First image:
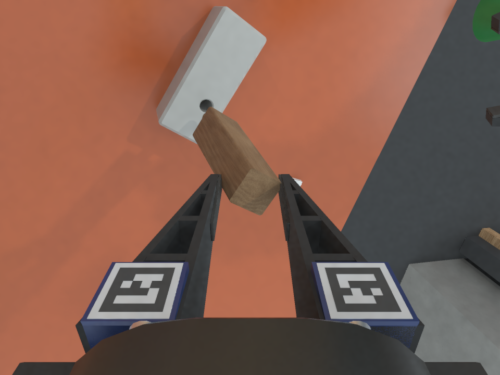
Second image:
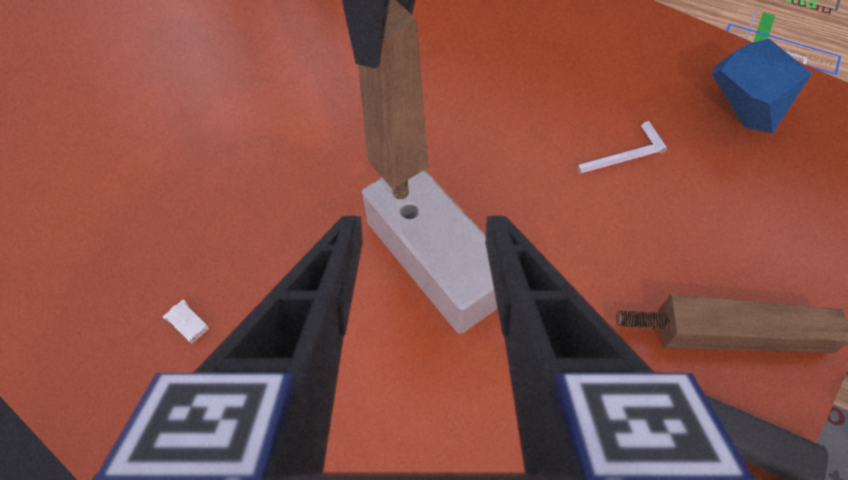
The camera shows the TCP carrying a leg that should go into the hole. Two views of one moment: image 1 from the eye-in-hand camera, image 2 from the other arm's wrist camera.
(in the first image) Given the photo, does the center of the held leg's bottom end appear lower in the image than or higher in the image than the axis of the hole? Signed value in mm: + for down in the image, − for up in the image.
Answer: 4
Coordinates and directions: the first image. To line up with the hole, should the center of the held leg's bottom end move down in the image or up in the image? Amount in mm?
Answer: 4 mm up
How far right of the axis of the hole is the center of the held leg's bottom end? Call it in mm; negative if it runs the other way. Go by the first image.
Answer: -1
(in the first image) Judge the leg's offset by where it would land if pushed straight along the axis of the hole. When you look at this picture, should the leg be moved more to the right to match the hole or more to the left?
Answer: right
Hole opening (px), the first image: (206, 106)
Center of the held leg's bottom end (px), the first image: (208, 117)
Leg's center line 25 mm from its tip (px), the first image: (216, 130)
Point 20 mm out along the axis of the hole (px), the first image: (212, 114)
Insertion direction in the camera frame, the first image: [-0.29, -0.46, 0.84]
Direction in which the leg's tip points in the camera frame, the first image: [-0.29, -0.46, 0.84]
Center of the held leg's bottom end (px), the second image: (400, 193)
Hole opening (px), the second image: (409, 210)
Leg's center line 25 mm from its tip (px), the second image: (397, 160)
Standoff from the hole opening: 11 mm
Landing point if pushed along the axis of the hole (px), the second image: (402, 206)
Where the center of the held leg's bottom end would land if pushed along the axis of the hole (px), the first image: (204, 113)
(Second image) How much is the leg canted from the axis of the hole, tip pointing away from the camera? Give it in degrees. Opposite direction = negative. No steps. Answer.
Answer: 0.0
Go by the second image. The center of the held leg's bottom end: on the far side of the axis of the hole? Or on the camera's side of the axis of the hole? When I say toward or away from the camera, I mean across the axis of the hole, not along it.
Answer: Far side
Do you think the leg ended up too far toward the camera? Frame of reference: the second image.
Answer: No
